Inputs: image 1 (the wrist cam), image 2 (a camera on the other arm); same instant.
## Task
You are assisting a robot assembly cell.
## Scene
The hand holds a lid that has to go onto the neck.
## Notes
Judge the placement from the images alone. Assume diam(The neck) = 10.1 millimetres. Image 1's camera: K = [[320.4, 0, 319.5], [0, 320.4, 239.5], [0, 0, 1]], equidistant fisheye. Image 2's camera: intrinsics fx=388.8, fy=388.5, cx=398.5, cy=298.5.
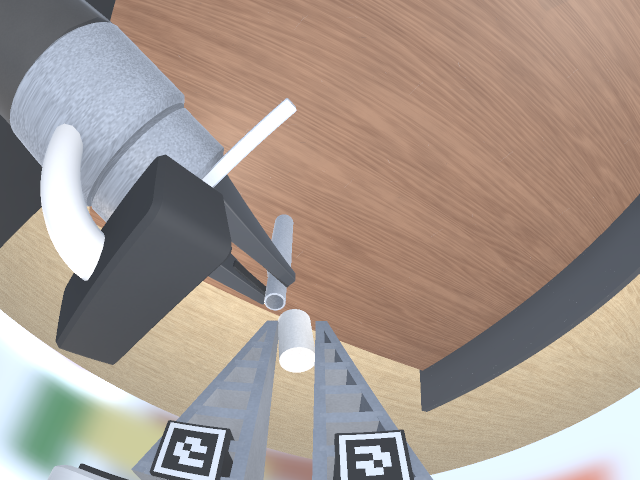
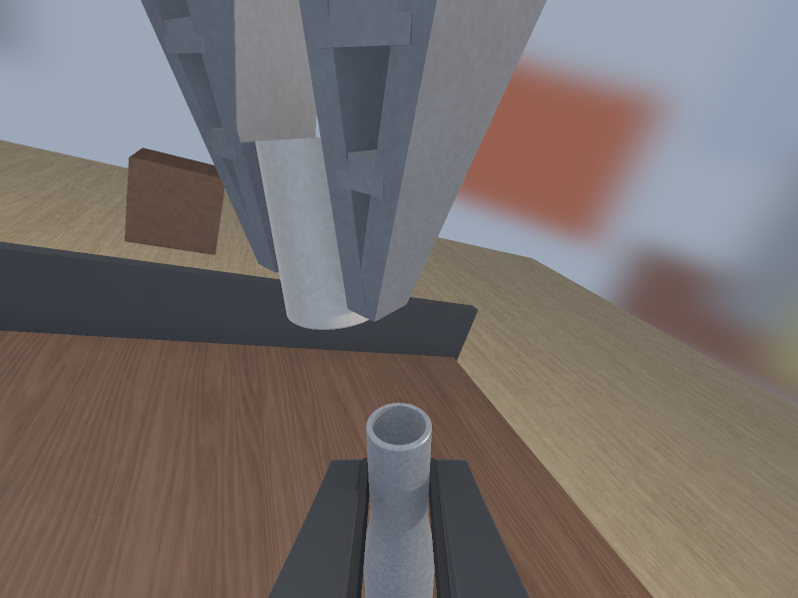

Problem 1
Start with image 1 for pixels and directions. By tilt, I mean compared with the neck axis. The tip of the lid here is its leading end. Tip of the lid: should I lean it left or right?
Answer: Right.
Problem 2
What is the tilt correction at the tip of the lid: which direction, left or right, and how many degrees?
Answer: Right, 4°
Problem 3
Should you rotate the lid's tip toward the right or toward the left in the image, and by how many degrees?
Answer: Toward the right, 4°
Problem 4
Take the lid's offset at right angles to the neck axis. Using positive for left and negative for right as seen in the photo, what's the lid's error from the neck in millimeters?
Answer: -8.9 mm
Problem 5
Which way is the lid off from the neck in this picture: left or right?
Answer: right
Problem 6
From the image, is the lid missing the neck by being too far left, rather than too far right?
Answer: No
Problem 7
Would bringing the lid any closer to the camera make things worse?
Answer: Yes
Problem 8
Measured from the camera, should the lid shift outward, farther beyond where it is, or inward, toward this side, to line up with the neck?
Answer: Outward
